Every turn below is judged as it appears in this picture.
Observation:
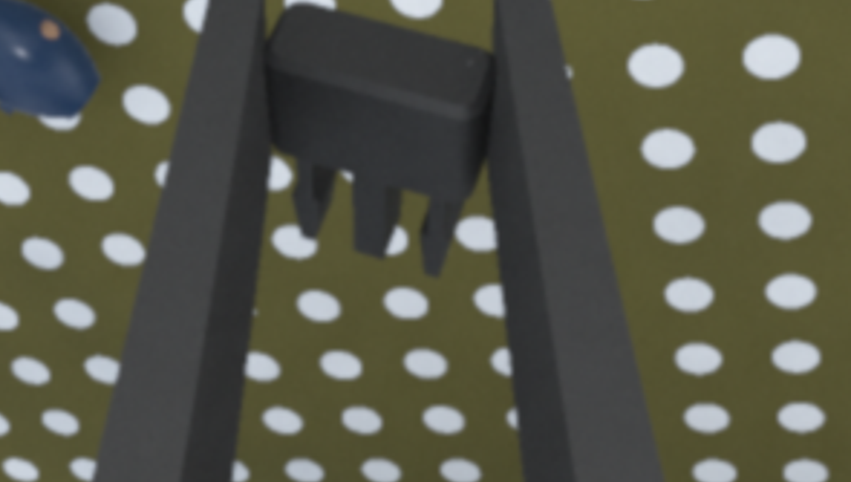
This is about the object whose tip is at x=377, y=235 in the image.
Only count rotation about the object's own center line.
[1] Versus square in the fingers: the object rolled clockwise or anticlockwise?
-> clockwise
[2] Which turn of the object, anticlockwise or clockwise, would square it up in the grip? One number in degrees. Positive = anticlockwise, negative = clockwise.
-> +19
